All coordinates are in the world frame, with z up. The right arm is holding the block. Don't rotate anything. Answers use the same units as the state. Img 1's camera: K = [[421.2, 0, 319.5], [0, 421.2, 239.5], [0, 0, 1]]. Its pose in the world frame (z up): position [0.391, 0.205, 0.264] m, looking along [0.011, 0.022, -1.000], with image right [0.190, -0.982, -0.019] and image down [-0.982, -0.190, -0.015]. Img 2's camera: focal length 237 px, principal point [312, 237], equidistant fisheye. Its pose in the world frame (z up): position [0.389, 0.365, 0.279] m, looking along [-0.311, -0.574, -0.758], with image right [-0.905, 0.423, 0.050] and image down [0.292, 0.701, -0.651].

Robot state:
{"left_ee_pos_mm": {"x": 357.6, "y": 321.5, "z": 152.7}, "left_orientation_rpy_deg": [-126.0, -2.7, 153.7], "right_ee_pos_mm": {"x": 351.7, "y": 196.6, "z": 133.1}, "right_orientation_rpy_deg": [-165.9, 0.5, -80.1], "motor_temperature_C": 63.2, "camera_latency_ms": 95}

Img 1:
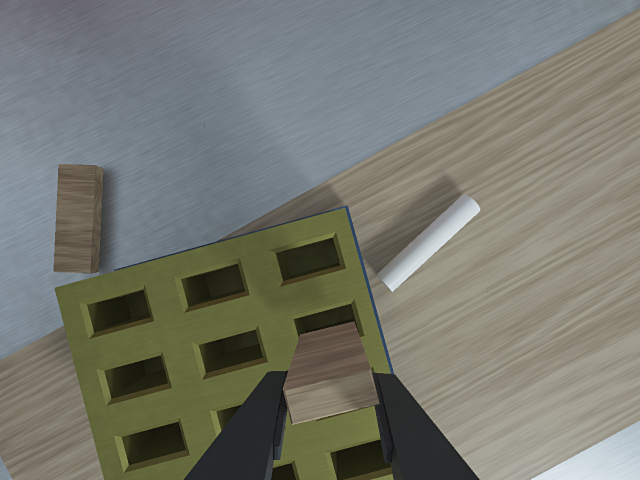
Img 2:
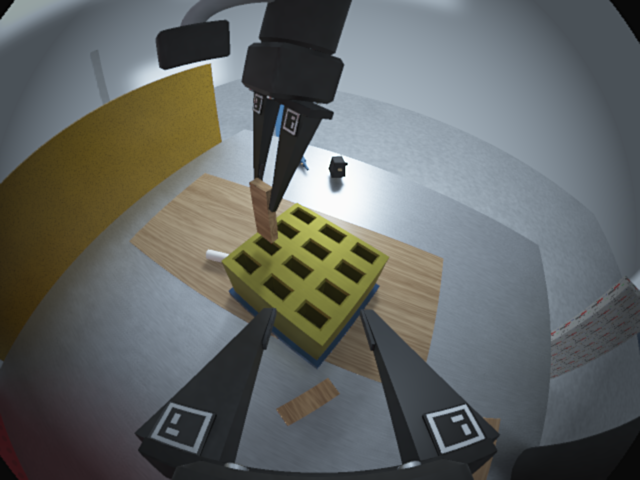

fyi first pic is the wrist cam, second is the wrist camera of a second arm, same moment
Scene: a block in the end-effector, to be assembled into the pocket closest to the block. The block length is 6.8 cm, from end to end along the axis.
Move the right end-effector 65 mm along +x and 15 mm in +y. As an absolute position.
{"x": 416.7, "y": 211.6, "z": 133.1}
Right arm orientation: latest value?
[-165.9, 0.5, -80.1]
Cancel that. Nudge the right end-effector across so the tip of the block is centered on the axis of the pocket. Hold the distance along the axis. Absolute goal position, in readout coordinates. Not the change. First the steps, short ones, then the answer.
Now at {"x": 351.7, "y": 196.6, "z": 133.1}
Move by {"x": 2.6, "y": 2.2, "z": 0.0}
x: 351.7 + 2.6 = 354.3
y: 196.6 + 2.2 = 198.8
z: 133.1 + 0.0 = 133.1
Final answer: {"x": 354.3, "y": 198.8, "z": 133.1}
